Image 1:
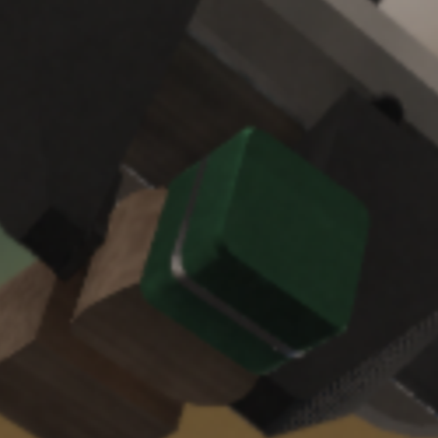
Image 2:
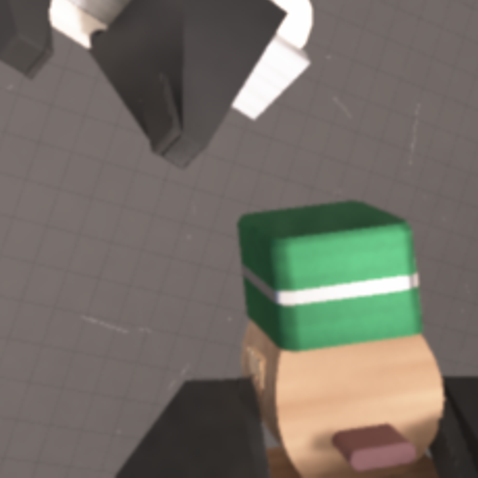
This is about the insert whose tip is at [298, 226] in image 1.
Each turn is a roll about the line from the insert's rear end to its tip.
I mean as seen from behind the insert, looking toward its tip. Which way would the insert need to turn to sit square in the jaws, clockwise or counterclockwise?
Counterclockwise

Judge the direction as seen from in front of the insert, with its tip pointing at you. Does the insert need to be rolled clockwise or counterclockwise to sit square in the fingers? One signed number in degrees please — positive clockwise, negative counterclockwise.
9
